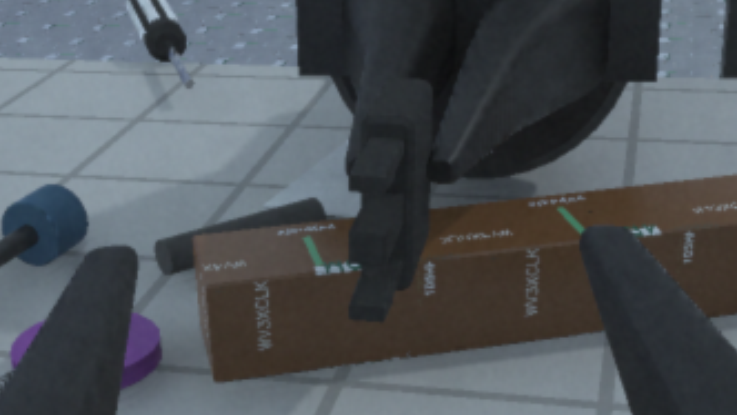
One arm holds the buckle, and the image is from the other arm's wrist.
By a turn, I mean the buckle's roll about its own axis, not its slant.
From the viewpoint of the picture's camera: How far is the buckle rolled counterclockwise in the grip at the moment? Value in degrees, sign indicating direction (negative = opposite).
-2
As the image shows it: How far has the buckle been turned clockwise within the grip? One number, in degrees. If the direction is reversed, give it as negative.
2
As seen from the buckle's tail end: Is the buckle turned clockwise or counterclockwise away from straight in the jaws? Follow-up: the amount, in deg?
Counterclockwise, 2°
